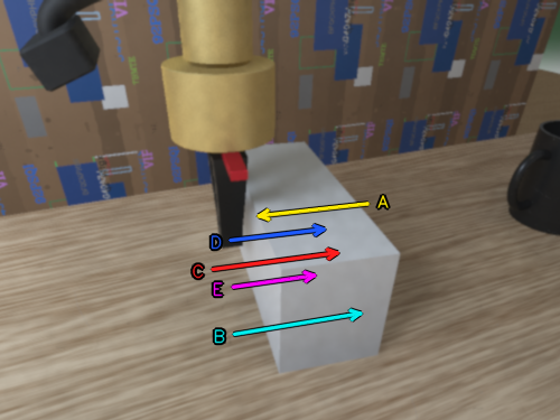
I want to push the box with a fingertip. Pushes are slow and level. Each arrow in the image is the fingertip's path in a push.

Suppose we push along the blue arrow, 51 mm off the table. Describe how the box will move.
It slides along with almost no turn.
